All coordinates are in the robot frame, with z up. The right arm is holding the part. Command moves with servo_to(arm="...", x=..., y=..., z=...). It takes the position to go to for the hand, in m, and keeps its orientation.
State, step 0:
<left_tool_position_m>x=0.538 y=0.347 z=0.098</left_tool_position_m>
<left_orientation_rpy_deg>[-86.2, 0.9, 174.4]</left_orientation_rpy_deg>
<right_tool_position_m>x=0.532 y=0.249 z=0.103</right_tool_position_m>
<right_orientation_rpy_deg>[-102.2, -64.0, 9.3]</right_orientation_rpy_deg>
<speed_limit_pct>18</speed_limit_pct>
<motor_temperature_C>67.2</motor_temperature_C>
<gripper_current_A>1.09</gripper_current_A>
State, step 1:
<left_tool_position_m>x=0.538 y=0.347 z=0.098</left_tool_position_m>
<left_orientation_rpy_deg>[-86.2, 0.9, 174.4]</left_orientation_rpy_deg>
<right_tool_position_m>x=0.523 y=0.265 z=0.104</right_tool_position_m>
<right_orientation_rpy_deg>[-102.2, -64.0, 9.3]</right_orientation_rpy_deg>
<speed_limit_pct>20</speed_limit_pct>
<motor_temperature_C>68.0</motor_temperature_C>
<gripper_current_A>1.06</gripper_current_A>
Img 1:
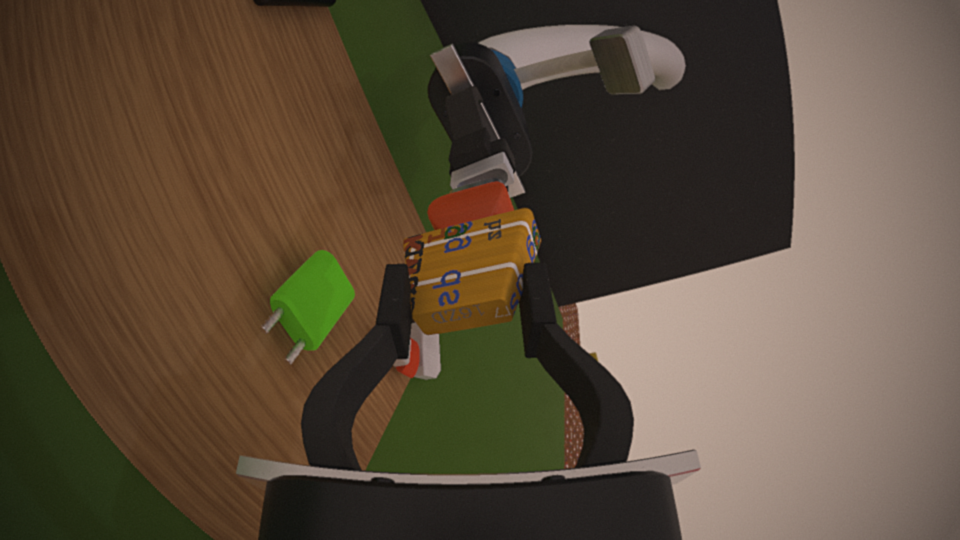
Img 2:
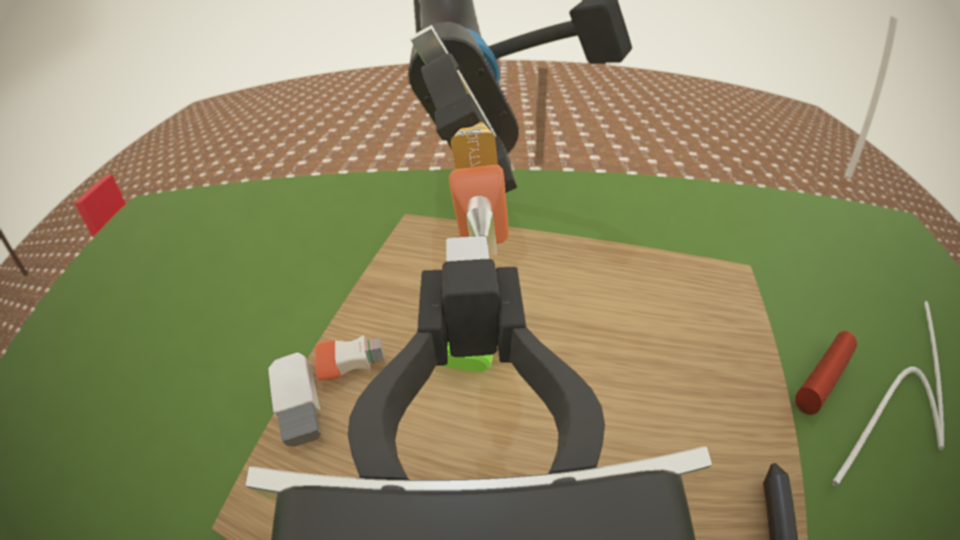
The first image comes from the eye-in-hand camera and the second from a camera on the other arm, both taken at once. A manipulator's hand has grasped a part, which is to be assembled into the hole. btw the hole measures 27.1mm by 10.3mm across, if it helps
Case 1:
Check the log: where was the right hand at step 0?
x=0.532 y=0.249 z=0.103
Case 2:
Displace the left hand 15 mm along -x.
servo_to(arm="left", x=0.523, y=0.347, z=0.098)
